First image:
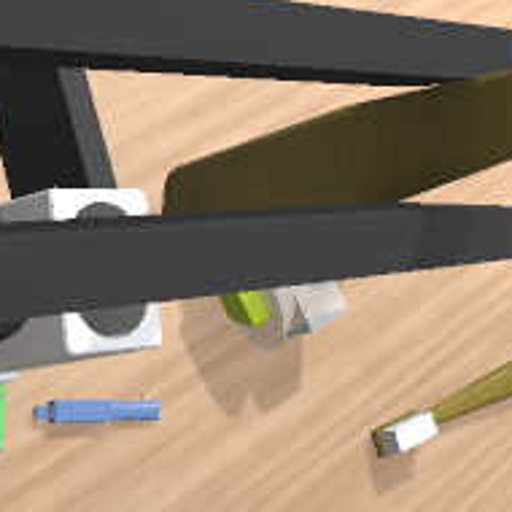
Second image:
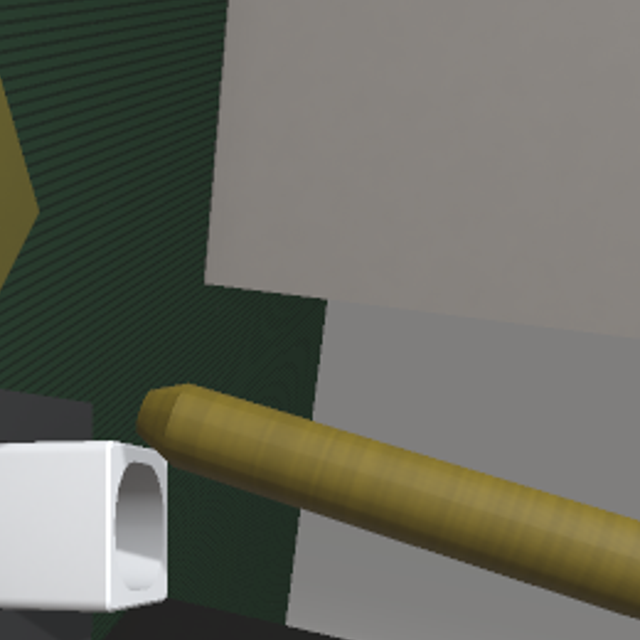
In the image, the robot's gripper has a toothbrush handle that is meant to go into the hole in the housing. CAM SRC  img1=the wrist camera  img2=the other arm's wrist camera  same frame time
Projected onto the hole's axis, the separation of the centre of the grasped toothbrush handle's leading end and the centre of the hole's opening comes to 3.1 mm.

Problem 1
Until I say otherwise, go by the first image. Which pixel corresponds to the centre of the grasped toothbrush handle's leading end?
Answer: (177, 212)

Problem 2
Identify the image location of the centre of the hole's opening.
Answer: (108, 269)

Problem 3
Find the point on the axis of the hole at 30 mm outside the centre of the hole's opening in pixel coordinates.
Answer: (257, 236)

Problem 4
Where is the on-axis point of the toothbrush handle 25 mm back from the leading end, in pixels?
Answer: (254, 189)

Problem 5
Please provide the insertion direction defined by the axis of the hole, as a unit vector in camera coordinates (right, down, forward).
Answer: [-0.78, 0.18, 0.60]

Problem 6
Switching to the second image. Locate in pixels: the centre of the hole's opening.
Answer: (141, 526)

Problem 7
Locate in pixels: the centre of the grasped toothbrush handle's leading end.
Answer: (148, 415)

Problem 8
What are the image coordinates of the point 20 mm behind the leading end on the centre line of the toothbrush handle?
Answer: (325, 471)

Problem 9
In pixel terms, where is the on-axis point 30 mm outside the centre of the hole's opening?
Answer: (411, 527)

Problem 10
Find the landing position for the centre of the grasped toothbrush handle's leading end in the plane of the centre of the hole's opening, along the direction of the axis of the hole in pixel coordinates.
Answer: (121, 416)

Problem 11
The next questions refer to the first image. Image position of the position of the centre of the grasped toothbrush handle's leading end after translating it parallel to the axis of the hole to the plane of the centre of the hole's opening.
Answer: (163, 215)

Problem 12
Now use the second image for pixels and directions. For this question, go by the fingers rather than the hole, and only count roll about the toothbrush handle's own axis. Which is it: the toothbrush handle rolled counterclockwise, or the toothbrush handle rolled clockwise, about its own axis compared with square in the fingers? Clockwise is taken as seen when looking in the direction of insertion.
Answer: Clockwise

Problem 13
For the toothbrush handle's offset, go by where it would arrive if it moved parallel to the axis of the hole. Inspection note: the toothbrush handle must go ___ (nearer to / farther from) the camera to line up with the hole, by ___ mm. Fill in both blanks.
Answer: Farther from, 7.5 mm

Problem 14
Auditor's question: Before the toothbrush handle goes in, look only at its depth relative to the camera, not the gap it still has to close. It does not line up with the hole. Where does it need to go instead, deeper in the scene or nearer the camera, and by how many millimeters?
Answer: Deeper in the scene, 7.5 mm

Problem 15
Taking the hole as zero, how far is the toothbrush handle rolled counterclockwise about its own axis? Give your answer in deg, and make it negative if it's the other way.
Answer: -9

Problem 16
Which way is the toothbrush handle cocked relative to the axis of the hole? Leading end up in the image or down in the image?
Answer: Up

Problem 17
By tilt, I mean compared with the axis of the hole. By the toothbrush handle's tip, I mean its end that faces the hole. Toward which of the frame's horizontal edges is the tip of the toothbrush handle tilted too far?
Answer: Toward the top edge

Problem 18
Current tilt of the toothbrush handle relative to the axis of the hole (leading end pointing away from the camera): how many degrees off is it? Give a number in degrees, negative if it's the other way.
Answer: -2

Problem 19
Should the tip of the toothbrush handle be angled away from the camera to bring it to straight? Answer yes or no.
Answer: yes

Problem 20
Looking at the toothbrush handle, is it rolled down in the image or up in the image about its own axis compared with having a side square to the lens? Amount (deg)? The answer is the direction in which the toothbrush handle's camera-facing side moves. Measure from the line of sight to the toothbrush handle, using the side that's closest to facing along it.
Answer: 9 degrees up

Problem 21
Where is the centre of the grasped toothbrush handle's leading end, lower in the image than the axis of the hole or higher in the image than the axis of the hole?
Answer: Higher

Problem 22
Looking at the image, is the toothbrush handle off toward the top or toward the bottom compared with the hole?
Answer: It's off toward the top of the image.

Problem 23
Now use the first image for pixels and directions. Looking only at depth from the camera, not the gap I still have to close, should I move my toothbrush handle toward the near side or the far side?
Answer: Toward the near side.
